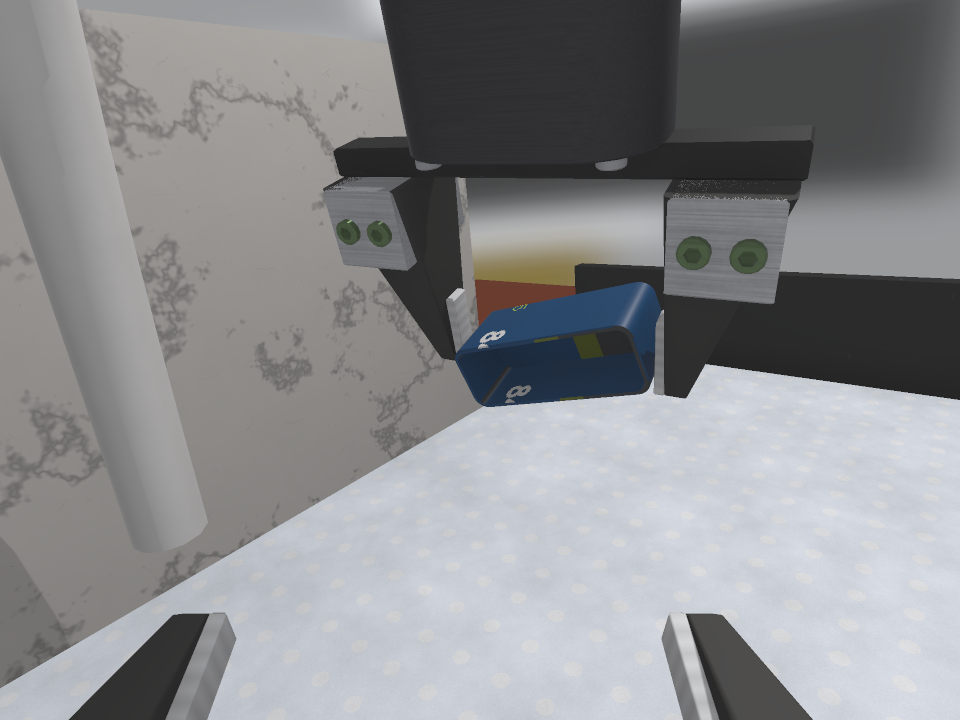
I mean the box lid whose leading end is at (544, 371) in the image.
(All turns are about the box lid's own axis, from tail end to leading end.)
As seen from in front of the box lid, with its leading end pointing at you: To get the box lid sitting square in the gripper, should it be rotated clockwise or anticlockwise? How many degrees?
clockwise, 17.9°
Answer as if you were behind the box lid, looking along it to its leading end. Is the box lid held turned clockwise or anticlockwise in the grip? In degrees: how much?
clockwise, 17.9°
